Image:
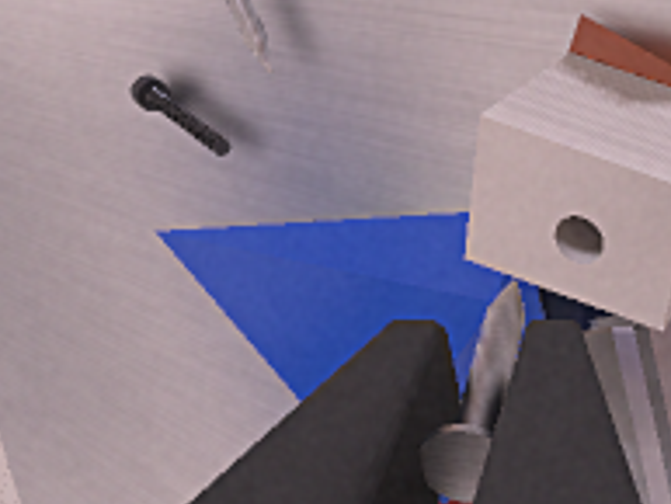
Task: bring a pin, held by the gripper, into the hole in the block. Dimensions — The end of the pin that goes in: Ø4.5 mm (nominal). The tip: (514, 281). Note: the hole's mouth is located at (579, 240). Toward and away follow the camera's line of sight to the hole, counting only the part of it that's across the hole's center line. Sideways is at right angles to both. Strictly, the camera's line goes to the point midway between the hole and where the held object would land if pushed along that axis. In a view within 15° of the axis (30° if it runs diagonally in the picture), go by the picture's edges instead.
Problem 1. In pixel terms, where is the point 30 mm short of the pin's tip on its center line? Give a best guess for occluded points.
(469, 455)

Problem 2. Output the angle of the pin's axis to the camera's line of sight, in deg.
37 deg

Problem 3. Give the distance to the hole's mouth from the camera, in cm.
14.6 cm

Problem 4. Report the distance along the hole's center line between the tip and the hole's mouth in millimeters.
10 mm

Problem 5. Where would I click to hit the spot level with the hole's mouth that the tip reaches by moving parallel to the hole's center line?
(547, 249)

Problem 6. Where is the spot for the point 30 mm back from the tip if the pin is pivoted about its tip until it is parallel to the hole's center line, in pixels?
(382, 413)

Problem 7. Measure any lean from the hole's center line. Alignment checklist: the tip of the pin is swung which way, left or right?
left

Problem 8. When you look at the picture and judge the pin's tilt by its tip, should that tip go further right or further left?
The tip should go further right.

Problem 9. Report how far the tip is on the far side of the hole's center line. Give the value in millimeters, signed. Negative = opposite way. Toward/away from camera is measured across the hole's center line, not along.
4

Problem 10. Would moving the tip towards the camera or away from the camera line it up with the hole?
towards
